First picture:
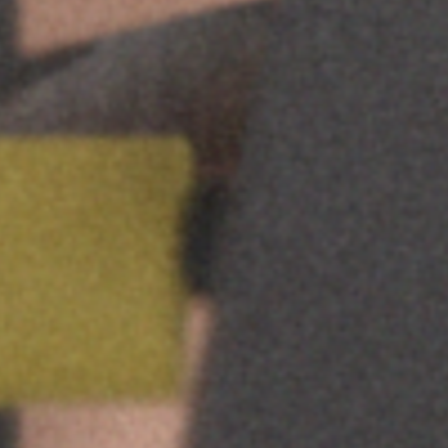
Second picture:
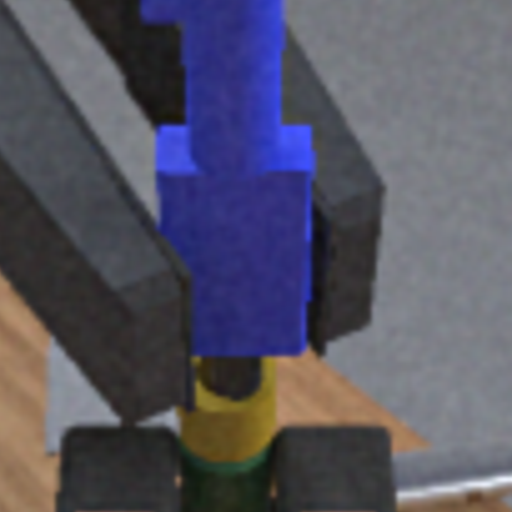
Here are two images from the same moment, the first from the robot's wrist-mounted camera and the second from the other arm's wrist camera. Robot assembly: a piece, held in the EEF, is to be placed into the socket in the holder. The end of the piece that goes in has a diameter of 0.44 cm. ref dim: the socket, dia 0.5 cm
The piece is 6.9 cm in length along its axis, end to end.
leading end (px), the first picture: (191, 238)
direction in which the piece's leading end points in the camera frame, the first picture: [-1.00, -0.01, 0.02]
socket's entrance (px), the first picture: (181, 270)
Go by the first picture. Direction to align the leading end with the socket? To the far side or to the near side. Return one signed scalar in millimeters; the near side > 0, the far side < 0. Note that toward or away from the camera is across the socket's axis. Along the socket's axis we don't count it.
1
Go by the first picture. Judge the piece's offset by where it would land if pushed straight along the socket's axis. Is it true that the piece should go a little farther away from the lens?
No
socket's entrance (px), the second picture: (226, 371)
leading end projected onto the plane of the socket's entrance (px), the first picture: (184, 238)
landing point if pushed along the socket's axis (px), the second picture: (236, 383)
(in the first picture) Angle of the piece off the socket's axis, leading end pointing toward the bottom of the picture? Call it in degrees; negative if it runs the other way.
-1
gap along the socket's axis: 0 mm
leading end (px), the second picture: (236, 381)
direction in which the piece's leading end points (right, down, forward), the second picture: [0.01, 0.65, 0.76]
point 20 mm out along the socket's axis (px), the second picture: (226, 212)
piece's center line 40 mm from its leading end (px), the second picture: (232, 6)
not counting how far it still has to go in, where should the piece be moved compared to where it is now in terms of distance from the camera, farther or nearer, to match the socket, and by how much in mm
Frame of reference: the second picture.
farther, 1 mm
